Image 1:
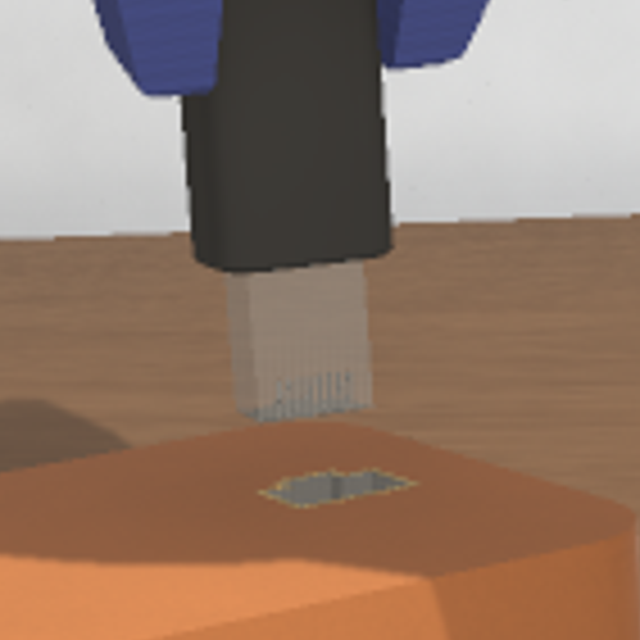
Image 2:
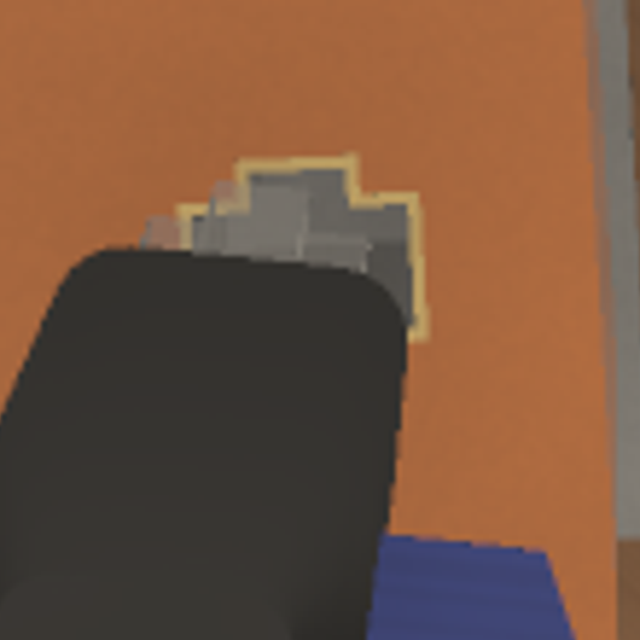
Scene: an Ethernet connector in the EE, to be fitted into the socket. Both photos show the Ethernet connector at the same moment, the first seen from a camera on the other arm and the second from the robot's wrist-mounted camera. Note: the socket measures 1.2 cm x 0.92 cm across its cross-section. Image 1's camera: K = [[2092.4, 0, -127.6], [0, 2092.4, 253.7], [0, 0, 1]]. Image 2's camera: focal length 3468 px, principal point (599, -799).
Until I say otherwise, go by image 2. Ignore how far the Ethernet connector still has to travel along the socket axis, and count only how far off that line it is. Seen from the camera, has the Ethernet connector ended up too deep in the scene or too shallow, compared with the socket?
Too shallow

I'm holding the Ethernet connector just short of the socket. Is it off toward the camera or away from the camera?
It's off toward the camera.

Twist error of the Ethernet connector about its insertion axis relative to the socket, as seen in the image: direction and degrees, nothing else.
clockwise 9.2°

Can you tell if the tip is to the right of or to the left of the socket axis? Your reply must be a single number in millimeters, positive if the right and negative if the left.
-2

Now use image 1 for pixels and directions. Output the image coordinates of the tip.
(303, 410)

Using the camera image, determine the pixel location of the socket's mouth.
(337, 488)

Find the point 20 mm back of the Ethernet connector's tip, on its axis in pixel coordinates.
(288, 207)

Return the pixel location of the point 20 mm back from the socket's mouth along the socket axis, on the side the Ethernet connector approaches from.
(321, 286)

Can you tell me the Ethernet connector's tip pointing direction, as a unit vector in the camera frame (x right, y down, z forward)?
[0.10, 0.99, 0.12]

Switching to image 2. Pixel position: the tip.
(254, 286)

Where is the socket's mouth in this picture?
(303, 272)

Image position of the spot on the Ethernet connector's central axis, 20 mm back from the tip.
(212, 432)

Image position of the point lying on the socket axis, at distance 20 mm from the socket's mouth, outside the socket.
(267, 410)

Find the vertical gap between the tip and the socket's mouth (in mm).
8

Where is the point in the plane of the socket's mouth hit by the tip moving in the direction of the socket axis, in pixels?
(268, 237)

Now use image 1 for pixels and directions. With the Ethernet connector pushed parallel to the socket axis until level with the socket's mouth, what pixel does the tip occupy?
(310, 487)
